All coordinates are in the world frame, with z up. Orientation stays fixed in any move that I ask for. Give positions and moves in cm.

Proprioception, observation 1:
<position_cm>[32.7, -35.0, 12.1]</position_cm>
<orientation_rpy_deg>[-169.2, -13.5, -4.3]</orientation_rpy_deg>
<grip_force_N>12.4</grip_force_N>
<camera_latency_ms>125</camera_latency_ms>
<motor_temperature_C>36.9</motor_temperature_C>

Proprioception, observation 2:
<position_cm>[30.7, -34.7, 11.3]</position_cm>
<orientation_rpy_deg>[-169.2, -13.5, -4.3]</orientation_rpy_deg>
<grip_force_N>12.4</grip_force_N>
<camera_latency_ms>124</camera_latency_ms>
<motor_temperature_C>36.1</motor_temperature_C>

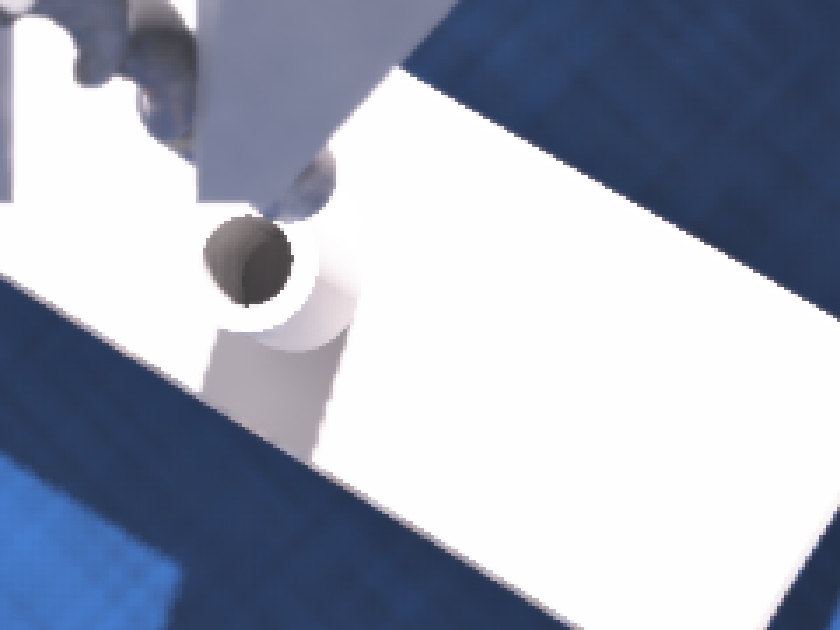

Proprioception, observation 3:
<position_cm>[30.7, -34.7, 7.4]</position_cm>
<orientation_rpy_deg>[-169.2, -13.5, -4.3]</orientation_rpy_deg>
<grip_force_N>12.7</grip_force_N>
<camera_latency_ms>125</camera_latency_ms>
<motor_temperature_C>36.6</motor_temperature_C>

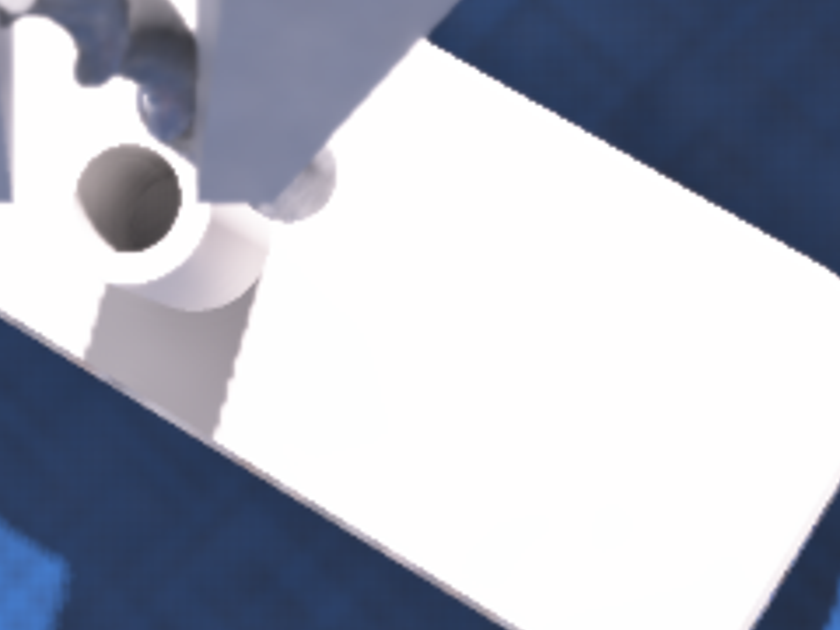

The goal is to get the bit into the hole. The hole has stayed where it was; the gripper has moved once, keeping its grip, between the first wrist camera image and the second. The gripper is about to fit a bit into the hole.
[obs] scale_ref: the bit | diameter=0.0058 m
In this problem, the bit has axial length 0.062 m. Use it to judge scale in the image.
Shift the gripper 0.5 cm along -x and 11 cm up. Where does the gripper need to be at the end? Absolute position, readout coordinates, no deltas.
[30.2, -34.7, 18.4]
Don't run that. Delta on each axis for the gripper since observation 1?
[-2.0, 0.3, -4.7]
